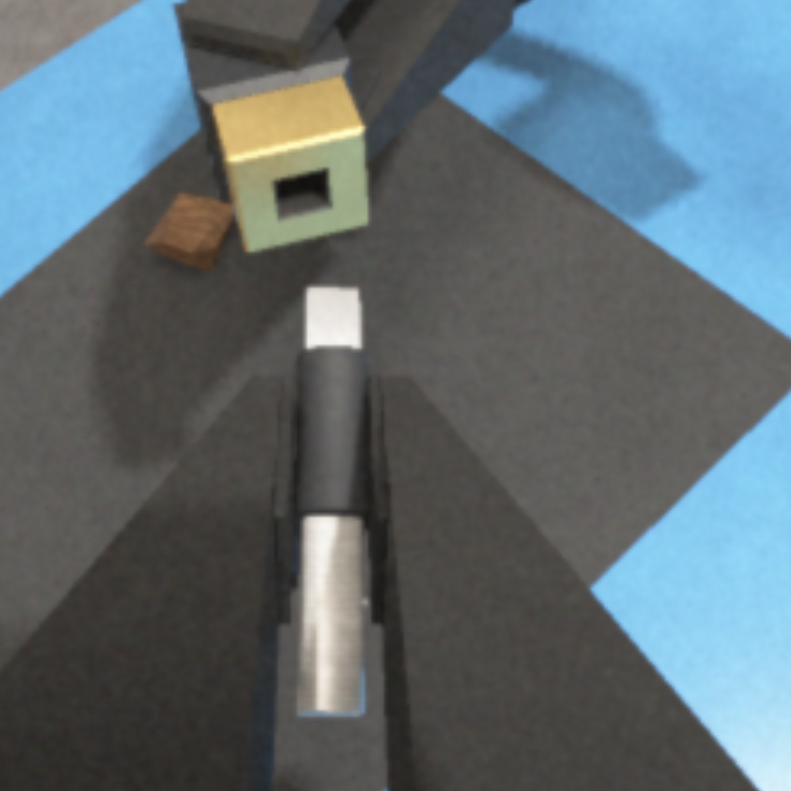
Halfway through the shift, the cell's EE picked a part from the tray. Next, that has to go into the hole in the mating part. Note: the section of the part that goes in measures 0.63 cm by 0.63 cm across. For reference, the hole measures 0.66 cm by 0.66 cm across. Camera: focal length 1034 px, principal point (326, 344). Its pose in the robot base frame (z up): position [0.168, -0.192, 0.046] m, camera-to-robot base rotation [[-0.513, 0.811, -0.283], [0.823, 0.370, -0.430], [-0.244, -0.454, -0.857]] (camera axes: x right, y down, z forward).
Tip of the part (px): (331, 298)
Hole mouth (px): (302, 194)
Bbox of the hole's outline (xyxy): [274, 170, 329, 218]
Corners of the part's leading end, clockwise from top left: (307, 286), (359, 288), (354, 310), (304, 308)
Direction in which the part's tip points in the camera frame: [0.00, -0.92, 0.40]
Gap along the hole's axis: 13.6 mm
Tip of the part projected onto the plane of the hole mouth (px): (306, 223)
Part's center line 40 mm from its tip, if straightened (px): (428, 587)
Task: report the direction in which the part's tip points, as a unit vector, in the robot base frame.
[-0.86, -0.51, 0.08]
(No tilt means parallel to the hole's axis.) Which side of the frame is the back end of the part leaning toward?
Left
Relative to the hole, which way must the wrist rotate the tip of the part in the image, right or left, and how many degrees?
Left, 16.8 degrees
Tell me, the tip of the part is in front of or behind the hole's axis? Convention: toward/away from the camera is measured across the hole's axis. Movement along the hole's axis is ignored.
Behind
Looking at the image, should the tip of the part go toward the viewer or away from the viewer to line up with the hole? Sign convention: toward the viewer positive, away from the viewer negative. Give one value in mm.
5.2
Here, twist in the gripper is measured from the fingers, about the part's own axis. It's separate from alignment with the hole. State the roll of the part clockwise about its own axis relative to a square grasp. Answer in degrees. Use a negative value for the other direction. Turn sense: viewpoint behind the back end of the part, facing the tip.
4.3
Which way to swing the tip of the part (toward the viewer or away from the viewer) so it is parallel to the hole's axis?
Away
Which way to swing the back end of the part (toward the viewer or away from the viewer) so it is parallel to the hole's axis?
Toward
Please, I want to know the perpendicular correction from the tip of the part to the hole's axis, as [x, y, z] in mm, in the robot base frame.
[-1.2, 0.3, 5.1]
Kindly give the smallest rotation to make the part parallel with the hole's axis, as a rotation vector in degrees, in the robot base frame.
[6, -8, 18]
